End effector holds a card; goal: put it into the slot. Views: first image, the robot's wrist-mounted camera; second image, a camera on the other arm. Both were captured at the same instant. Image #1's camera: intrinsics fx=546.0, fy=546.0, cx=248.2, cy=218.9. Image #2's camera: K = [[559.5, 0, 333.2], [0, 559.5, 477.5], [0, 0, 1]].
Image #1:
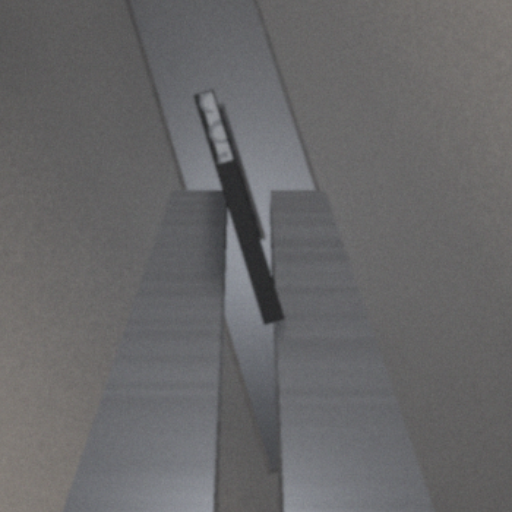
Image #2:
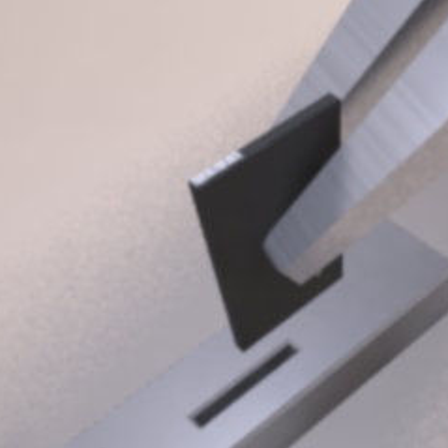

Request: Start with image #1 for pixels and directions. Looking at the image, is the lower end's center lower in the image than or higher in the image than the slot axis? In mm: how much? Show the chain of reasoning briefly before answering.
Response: Lower end at (242, 232), slot at (233, 173)
Gap along the axis ≈ 11.7 mm
Pushed straight in, it lands at (243, 237)
Its miss has a component of 64.7 px down in the image
Scale that way ≈ 5.53 px/mm
Offset = 64.7 / 5.53 = 11.7 mm
So: Lower, 11.7 mm

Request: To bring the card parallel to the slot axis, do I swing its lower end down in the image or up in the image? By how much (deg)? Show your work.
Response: Lower end at (242, 232)
30 mm back along its center line: (238, 206)
If it were straight, that would be at (239, 206)
The difference has a component of 0.1 px down in the image
At about 9.71 px/mm, that's 0.1 / 9.71 = 0.0 mm
Its upper end leans asin(0.0 / 30) = 0° that way
So: 0°

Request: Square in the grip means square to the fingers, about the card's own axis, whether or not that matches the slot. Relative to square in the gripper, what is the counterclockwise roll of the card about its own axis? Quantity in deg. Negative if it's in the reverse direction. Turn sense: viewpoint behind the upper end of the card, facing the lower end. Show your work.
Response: Across its lower end, its midline runs from (236, 234) to (248, 230)
Square in the fingers, that would run from (235, 232) to (249, 232)
So it's rolled about 17° counterclockwise
So: 17

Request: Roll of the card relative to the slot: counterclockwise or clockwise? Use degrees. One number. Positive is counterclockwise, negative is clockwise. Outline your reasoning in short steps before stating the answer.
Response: Across its lower end, its midline runs from (236, 234) to (248, 230)
Matched to the slot, that would run from (236, 234) to (248, 230)
So it's rolled about 0°
So: 0
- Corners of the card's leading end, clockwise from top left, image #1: (213, 162), (226, 158), (271, 304), (258, 308)
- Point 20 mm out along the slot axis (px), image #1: (229, 146)
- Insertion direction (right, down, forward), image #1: [0.00, 0.11, 0.99]
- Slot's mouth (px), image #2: (246, 382)
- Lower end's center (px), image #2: (291, 311)
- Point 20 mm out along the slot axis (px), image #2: (224, 310)
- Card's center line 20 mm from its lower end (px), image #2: (278, 217)
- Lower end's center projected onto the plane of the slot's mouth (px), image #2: (296, 352)

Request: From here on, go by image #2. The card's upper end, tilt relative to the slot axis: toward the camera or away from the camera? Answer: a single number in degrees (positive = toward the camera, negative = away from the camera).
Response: 0

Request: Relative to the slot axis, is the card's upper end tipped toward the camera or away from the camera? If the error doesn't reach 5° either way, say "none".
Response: none
